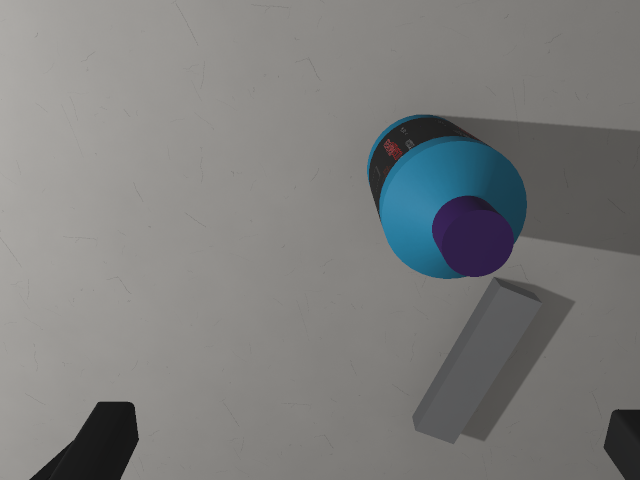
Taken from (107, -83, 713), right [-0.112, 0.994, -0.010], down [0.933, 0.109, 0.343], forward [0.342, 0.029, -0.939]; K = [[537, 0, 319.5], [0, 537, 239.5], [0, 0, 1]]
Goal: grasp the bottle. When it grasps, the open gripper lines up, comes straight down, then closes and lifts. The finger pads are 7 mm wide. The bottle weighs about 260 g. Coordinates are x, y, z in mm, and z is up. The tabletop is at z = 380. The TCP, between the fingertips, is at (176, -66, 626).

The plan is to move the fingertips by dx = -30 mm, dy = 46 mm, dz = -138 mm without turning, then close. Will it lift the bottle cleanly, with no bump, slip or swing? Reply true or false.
false

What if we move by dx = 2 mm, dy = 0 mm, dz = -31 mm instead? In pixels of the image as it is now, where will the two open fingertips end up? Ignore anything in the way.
(178, 348) and (542, 353)

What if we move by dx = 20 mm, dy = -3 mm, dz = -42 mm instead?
(175, 380) and (501, 385)

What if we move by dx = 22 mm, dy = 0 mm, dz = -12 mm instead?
(154, 466) and (553, 473)

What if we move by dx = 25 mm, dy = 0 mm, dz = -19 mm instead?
(163, 450) and (537, 456)

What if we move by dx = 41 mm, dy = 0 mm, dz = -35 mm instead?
(178, 457) and (503, 462)
